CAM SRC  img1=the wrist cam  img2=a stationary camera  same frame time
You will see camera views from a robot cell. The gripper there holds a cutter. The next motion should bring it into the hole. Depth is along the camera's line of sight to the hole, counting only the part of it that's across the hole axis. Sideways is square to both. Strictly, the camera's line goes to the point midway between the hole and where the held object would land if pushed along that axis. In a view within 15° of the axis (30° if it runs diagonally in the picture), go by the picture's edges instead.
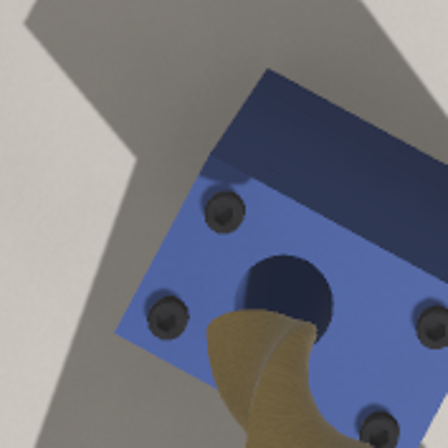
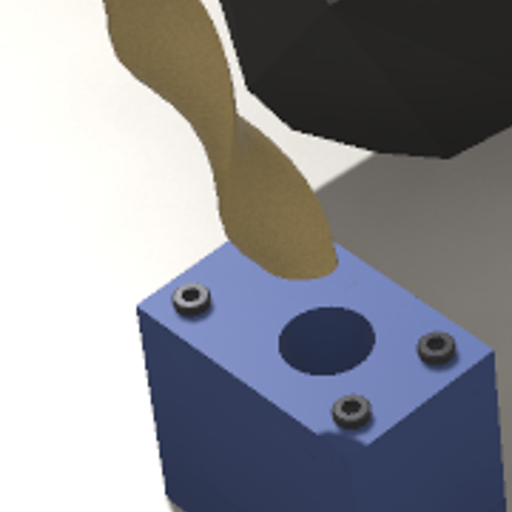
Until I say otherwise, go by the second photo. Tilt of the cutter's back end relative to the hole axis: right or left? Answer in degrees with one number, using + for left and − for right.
+19

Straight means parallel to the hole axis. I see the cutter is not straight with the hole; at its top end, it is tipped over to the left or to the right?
It is tipped to the left.
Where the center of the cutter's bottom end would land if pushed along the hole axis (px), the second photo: (312, 364)
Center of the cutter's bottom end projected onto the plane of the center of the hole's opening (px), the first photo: (287, 269)

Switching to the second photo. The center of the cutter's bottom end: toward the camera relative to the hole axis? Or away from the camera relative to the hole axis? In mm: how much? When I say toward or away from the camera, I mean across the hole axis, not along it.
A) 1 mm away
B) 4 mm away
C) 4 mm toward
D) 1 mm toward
C
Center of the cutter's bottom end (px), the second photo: (300, 264)
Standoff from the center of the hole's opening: 19 mm
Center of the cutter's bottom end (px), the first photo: (258, 334)
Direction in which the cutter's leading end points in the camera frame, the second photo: [0.35, 0.72, 0.60]
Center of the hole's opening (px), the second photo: (326, 340)
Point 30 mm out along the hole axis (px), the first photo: (234, 418)

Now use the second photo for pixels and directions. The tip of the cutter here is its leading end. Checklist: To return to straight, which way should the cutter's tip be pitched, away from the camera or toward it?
The tip should be pitched 6° away from the camera.

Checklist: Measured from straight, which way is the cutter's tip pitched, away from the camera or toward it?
The tip is pitched 6° toward the camera.
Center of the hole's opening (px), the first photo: (283, 305)
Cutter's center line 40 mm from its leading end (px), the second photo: (168, 44)
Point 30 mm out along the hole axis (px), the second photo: (308, 181)
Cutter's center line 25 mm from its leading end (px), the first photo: (293, 424)

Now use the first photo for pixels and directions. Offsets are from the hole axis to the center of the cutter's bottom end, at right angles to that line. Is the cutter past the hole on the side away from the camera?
No

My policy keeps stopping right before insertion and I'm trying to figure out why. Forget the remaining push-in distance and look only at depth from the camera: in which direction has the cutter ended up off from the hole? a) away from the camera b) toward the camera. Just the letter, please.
b
